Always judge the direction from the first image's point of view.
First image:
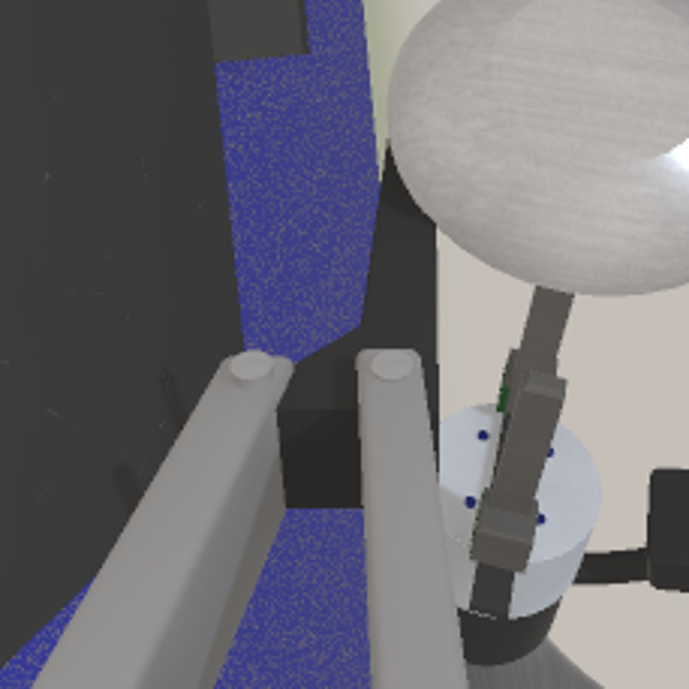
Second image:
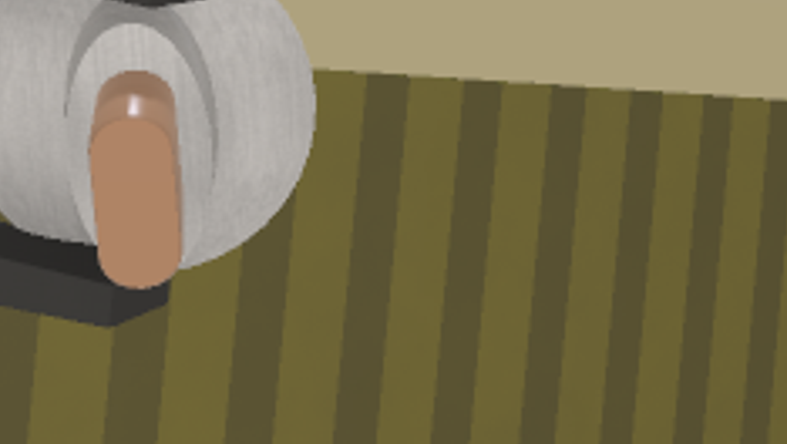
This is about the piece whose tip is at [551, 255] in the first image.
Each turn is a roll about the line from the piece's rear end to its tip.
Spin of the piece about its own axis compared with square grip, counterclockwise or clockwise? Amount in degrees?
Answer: 10.8° clockwise

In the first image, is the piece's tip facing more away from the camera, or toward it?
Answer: away

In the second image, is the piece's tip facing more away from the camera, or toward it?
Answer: toward
